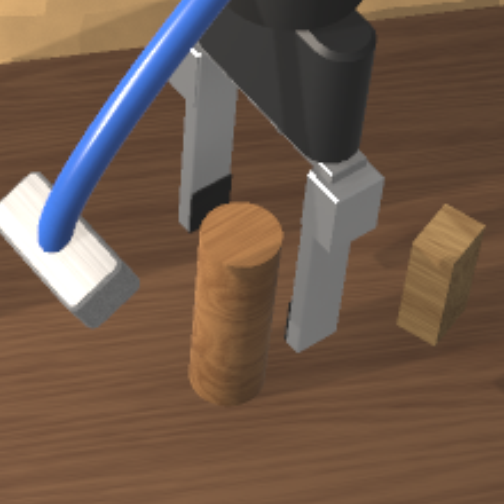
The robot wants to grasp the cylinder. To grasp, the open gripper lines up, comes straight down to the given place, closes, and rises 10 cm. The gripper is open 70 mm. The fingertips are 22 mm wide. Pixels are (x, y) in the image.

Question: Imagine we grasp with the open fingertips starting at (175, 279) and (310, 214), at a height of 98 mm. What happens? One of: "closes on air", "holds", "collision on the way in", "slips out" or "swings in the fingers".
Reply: holds
